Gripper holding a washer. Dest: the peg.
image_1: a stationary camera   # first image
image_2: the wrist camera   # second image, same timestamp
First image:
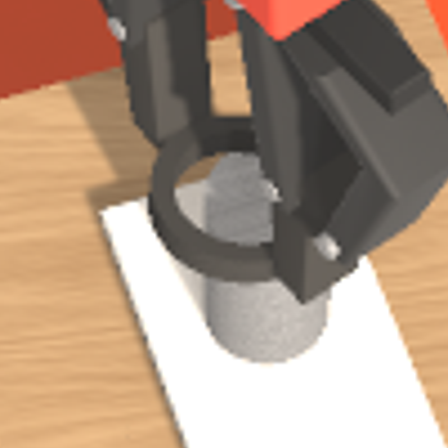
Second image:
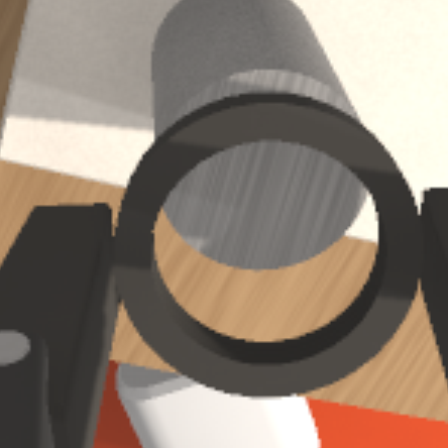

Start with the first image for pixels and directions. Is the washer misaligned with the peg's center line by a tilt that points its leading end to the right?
No
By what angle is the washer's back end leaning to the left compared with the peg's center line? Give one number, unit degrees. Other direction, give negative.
-4
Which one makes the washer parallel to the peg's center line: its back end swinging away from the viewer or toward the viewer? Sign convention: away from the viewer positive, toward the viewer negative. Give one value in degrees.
-7
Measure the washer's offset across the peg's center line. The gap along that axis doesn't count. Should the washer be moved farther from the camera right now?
Yes
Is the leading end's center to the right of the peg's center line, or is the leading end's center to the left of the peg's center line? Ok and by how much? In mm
Left, 5.6 mm
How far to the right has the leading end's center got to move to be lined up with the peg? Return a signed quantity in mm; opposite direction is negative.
5.6
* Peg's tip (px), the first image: (271, 198)
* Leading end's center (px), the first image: (240, 208)
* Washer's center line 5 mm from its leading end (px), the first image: (243, 192)
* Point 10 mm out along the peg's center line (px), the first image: (272, 171)
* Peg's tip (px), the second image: (265, 173)
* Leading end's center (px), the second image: (266, 237)
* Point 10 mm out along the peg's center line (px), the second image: (274, 209)
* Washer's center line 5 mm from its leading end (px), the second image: (268, 251)
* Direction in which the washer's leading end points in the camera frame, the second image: [-0.03, -0.25, 0.97]
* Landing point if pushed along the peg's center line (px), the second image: (264, 227)
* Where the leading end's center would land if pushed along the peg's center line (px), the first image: (240, 216)
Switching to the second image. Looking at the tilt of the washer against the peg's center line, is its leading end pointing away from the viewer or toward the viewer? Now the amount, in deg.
Away, 9°
